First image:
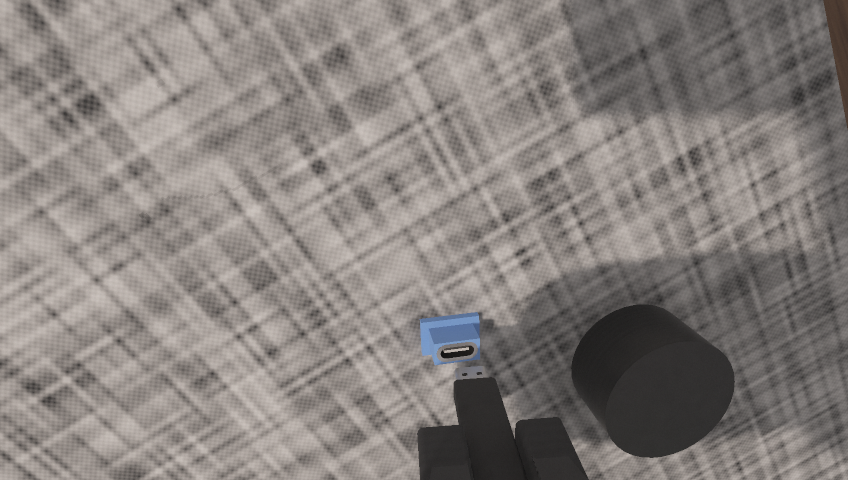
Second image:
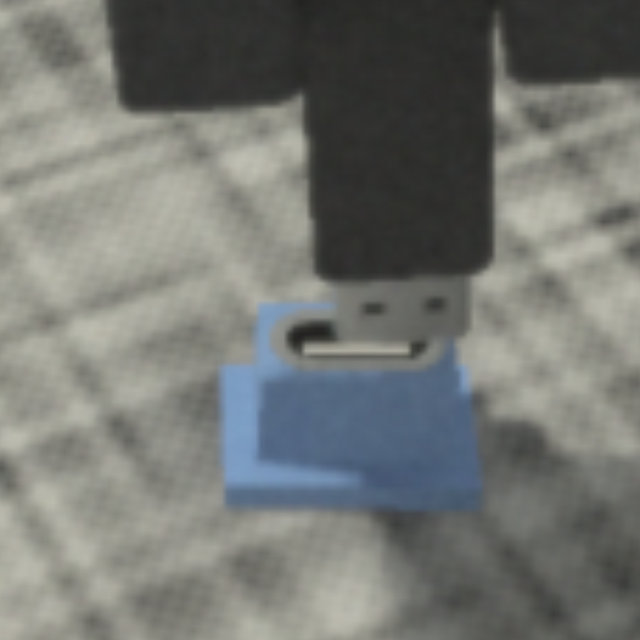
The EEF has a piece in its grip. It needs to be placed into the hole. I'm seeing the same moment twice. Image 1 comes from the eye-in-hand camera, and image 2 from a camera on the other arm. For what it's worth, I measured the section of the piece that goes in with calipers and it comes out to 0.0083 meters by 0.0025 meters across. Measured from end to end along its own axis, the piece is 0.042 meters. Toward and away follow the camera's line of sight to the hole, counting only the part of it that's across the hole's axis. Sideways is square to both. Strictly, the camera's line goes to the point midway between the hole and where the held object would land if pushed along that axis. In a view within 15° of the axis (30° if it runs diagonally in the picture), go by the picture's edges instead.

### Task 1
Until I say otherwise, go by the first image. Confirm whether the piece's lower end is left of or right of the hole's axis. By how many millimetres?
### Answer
1.2 mm right
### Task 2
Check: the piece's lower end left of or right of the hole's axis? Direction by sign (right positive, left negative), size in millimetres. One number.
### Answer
1.2
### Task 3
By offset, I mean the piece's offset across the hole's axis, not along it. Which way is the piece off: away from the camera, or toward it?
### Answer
away
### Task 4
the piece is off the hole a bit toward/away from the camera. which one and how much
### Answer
away, 3.7 mm
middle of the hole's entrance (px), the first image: (457, 351)
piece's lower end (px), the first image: (470, 370)
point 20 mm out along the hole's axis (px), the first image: (477, 400)
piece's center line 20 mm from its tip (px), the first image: (483, 424)
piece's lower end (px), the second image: (403, 329)
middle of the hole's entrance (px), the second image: (357, 340)
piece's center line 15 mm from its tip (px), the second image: (397, 148)
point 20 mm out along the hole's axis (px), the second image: (381, 101)
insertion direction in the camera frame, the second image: [0.01, 0.72, 0.70]
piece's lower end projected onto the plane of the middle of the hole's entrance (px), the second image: (397, 377)
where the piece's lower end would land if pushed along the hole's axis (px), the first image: (466, 360)
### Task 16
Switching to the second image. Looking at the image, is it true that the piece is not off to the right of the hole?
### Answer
No
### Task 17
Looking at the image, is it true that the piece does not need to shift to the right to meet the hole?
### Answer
Yes
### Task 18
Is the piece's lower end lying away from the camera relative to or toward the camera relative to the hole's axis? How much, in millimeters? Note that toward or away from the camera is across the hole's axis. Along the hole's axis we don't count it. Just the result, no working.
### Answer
2.7 mm toward
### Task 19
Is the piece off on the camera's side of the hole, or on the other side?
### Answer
the camera's side
